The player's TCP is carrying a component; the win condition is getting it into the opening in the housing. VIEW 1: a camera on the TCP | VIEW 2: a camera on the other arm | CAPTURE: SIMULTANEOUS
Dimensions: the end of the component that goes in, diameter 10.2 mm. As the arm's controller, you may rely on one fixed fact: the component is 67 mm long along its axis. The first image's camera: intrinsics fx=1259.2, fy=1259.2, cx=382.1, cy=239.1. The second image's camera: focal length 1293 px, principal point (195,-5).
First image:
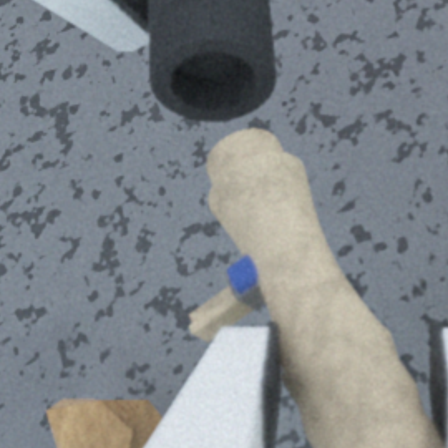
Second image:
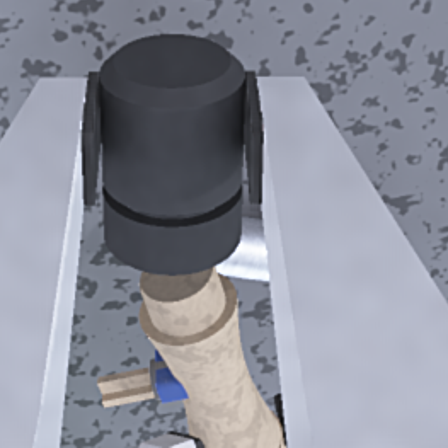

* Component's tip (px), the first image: (242,155)
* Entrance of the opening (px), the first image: (213,82)
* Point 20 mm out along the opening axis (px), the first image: (219,201)
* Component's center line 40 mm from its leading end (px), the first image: (358,403)
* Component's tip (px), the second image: (176,273)
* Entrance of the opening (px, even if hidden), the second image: (172,235)
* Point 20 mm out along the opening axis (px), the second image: (173,365)
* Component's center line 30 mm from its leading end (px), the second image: (229,424)
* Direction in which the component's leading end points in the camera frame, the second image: [-0.24, -0.82, -0.52]
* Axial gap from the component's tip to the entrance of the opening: 0.95 cm
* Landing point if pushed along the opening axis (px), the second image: (176,211)
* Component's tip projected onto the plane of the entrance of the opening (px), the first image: (238,101)
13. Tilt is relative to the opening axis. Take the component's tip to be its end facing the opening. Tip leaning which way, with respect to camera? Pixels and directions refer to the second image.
Toward the camera.
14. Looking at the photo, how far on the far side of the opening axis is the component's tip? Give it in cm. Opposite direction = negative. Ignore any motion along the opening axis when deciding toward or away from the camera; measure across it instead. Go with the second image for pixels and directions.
0.51
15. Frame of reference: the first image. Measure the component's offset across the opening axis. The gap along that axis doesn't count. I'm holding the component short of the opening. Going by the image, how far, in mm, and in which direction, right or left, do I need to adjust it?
3.2 mm, left
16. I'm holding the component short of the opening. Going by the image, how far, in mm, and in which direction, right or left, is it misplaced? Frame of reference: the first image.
3.2 mm, right
